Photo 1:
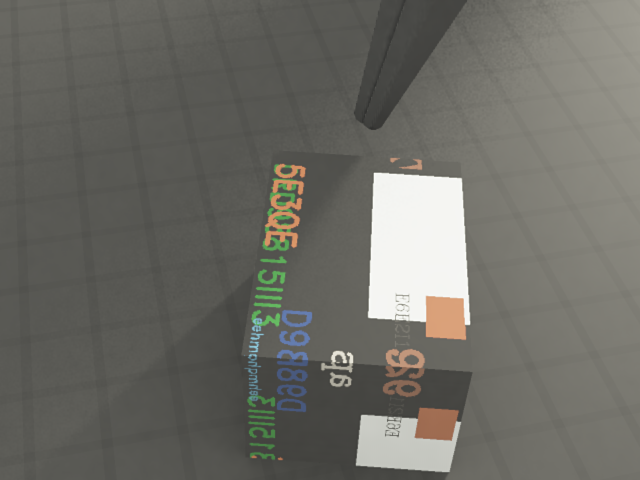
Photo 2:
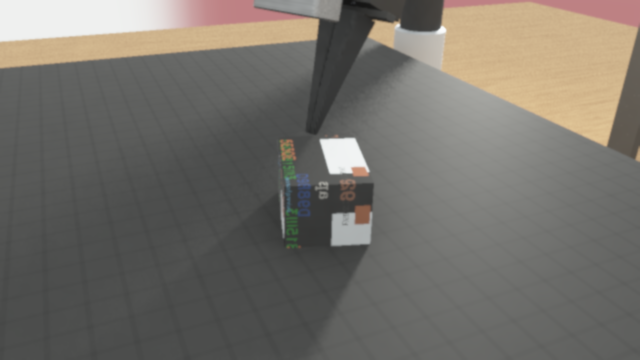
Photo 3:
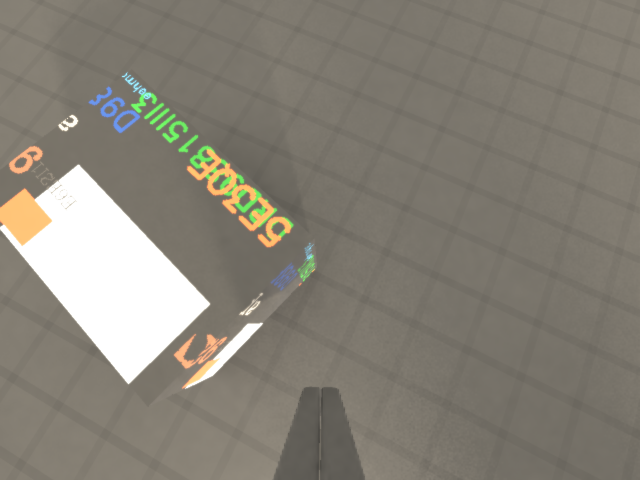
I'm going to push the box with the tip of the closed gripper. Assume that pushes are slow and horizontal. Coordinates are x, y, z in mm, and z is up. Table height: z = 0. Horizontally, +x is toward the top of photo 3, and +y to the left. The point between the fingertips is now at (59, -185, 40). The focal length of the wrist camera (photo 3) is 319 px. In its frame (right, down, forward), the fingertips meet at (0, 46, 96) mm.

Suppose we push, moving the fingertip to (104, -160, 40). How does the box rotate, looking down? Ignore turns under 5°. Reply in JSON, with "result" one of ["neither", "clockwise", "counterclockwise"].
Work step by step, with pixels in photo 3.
The push goes from (320, 393) to (246, 246).
In photo 3, it goes mostly up.
The center of mass is at (175, 236). Projected to the push's height, it's at (157, 225).
The push's line passes right of the center of mass.
Pushing up, right of the center of mass, turns it counterclockwise.
Answer: {"result": "counterclockwise"}

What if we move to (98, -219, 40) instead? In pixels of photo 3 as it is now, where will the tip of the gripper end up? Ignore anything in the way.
(424, 265)

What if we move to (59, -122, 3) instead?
(171, 373)

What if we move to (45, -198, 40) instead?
(367, 445)
